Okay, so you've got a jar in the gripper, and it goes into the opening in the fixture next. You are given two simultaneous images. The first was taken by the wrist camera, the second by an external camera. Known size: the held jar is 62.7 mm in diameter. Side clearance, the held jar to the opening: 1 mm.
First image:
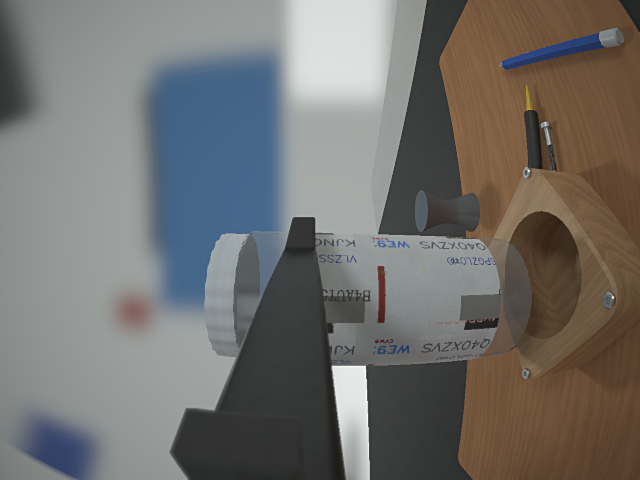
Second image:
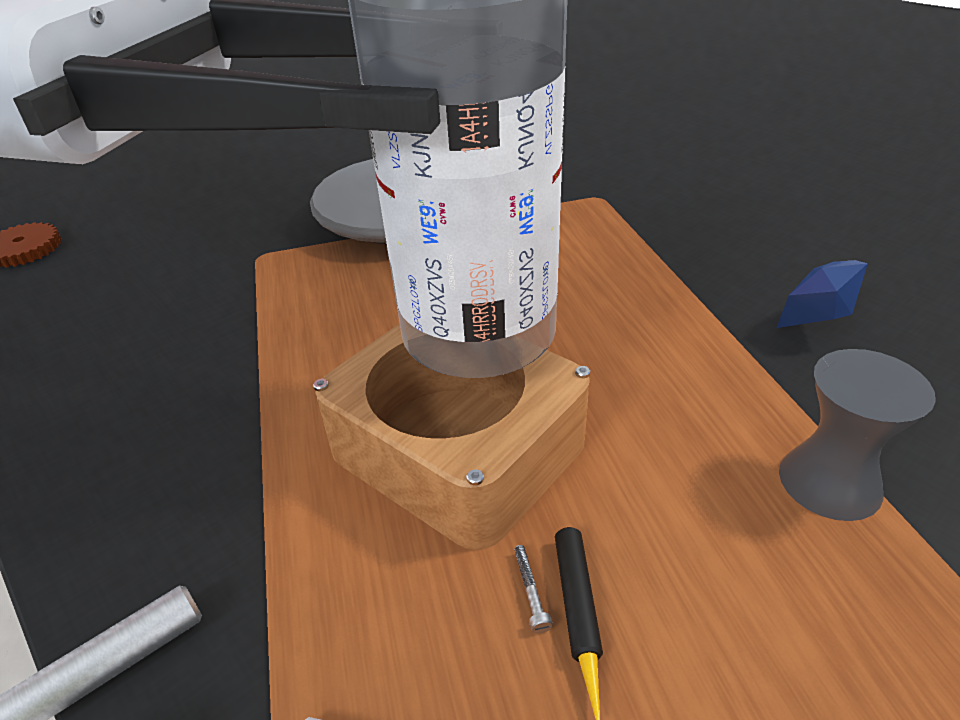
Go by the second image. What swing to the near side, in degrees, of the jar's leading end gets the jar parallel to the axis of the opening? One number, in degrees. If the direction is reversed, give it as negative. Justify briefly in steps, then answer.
If it were straight, the jar would be seen about 53° from end-on
It's seen about 51° from end-on
Its rear end leans 53 - 51 = 2° to the near side, so its leading end points to the far side
Answer: +2
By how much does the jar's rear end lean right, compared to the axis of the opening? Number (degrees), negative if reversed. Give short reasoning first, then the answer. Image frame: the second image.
Leading end at [478, 329]
50 mm back along its center line: [472, 220]
If it were straight, that would be at [472, 218]
The difference has a component of 0.7 px left
At about 2.78 px/mm, that's 0.7 / 2.78 = 0.3 mm
Its rear end leans asin(0.3 / 50) = 0° that way
Answer: 0
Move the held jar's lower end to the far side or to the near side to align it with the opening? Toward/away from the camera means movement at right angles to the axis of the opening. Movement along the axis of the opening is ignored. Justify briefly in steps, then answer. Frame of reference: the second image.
The second image: leading end at [478, 329], opening at [445, 380]
The first image: leading end at [498, 297], opening at [537, 275]
Let g be the gap along the axis, d the offset away from the second image's camera, and s the offset to the right in the second image
s ≈ 15.1 mm
In the second image it looks 19.4 mm out along the axis: 0.75 g + 0.66 d - 0.02 s = 19.4
In the first image it looks 10.4 mm across the axis (down is positive): 0.98 d - 0.18 s = 10.4
Solving: g = 14.5 mm, d = 13.4 mm
Answer: Near side
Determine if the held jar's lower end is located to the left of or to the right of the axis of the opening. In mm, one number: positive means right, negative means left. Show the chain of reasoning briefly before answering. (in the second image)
Leading end at [478, 329], opening at [445, 380]
Gap along the axis ≈ 14.5 mm
Pushed straight in, it lands at [480, 356]
Its miss has a component of 36.6 px right
Scale that way ≈ 2.42 px/mm
Offset = 36.6 / 2.42 = 15.1 mm
Answer: +15.1
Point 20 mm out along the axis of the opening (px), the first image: [507, 277]
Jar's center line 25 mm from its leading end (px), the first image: [458, 298]
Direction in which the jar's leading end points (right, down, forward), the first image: [1.00, 0.03, 0.01]
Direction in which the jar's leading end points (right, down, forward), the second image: [0.05, 0.75, 0.66]
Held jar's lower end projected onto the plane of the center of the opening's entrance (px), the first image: [519, 295]
